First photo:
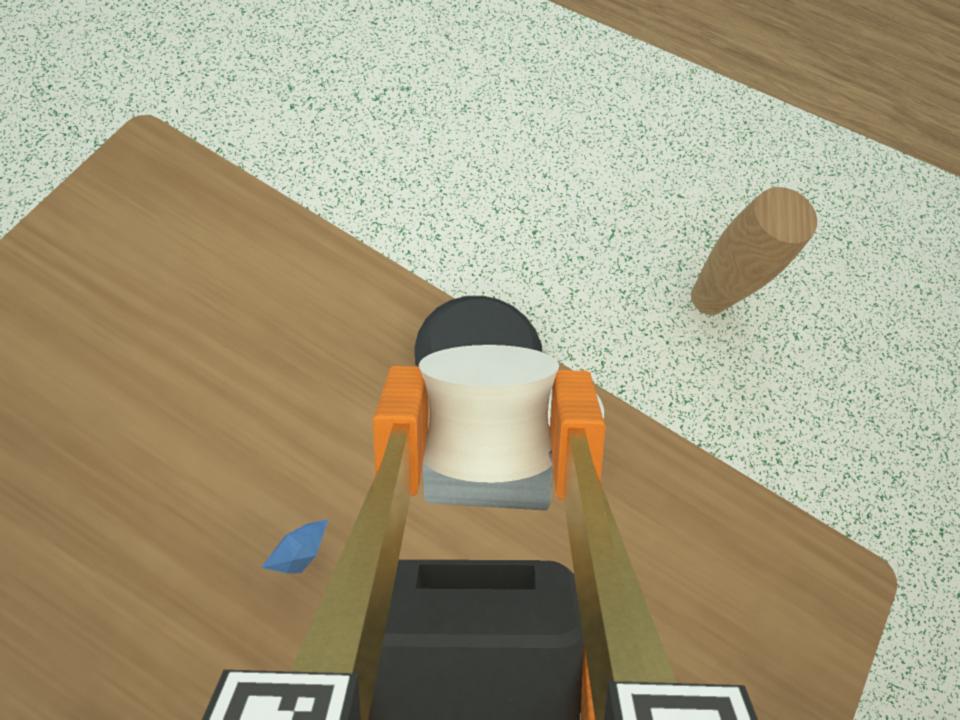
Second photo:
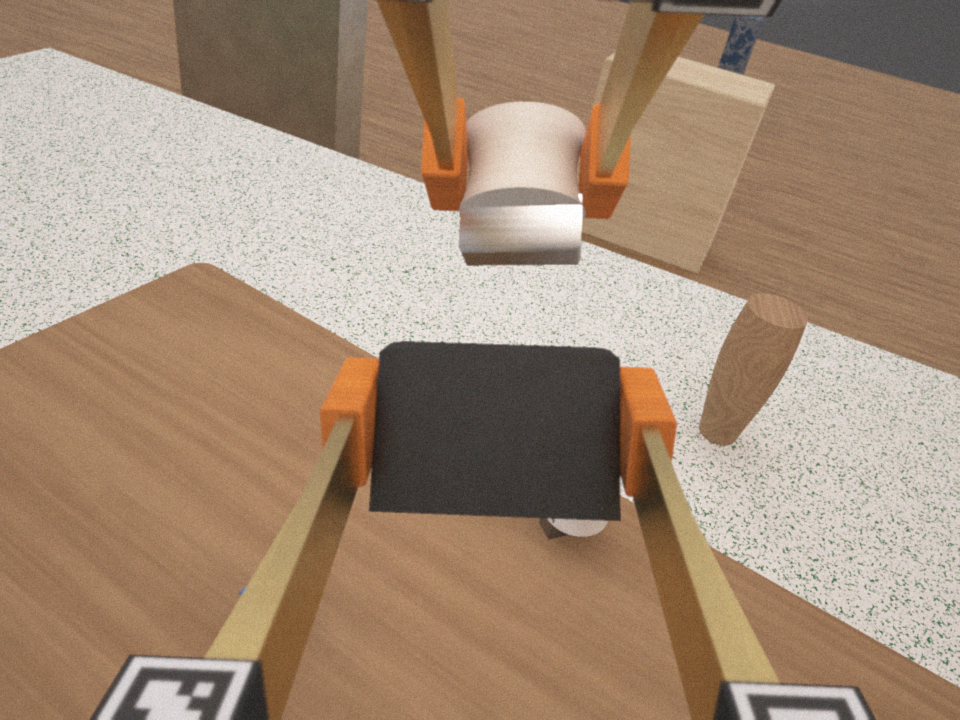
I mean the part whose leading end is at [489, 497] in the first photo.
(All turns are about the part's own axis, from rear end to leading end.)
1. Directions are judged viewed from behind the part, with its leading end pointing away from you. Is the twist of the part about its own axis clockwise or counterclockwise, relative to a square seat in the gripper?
clockwise
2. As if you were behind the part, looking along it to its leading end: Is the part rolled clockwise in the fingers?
yes
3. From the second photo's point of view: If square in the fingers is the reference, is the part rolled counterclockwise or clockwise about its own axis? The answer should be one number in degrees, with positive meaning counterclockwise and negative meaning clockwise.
6
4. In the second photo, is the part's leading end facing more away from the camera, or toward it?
toward
